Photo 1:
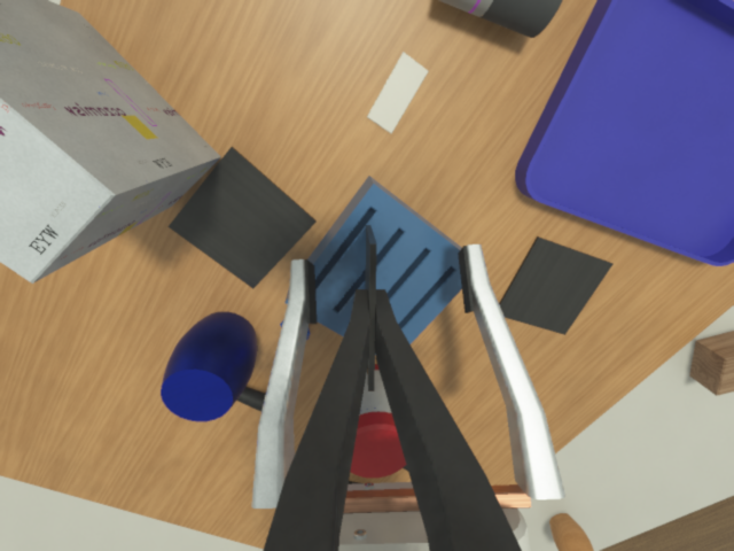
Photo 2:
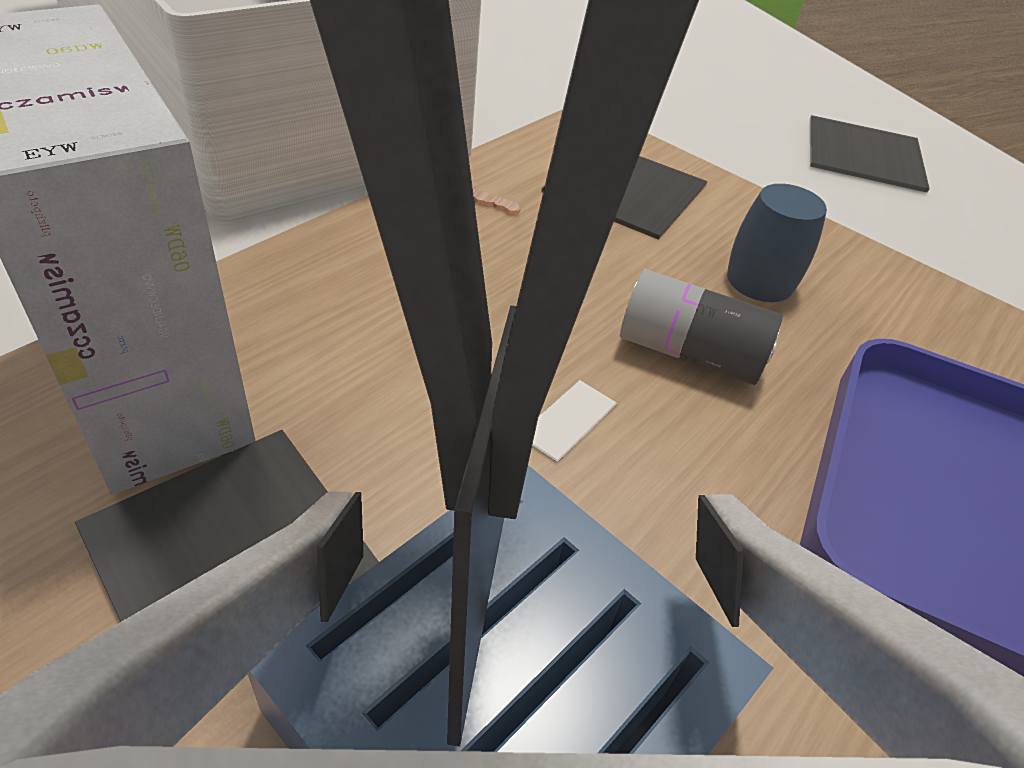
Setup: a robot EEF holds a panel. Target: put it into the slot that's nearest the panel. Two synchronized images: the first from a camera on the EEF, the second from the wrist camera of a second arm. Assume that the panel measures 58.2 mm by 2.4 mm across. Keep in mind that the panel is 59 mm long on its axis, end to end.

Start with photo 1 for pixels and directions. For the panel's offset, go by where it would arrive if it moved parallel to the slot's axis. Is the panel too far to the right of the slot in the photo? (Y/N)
N
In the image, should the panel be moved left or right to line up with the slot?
Right
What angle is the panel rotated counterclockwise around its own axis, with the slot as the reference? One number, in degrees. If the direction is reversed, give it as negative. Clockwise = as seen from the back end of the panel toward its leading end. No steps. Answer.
36
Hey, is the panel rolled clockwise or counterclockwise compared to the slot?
Counterclockwise
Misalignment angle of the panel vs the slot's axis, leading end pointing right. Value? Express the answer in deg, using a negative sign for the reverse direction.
1
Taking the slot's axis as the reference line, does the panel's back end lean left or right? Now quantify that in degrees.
Left, 1°
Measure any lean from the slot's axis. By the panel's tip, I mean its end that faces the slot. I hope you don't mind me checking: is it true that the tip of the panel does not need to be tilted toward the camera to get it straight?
No
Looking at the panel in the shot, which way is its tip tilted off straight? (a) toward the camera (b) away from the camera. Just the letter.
b
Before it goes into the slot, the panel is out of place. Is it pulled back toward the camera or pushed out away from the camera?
Pushed out
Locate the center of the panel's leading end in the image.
(367, 279)
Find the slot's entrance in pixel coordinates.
(367, 272)
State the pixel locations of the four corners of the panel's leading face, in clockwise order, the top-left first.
(365, 224), (370, 224), (369, 329), (364, 329)
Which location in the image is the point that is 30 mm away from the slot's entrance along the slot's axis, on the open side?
(372, 298)
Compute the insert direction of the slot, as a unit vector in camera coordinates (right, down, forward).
[-0.08, -0.42, 0.91]
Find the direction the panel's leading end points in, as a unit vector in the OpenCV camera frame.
[-0.03, -0.26, 0.97]
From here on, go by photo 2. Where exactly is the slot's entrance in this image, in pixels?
(480, 623)
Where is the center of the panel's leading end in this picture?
(479, 614)
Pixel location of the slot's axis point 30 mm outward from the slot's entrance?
(491, 548)
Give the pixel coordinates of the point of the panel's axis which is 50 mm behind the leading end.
(492, 430)
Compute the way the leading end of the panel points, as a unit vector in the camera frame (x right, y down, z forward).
[-0.07, 0.82, 0.57]
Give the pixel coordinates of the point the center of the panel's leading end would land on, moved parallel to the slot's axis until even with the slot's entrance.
(478, 628)
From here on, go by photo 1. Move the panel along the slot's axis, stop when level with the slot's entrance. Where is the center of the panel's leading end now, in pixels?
(366, 274)
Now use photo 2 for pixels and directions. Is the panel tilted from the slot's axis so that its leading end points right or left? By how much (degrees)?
Right, 3°
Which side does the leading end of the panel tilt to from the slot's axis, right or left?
Right
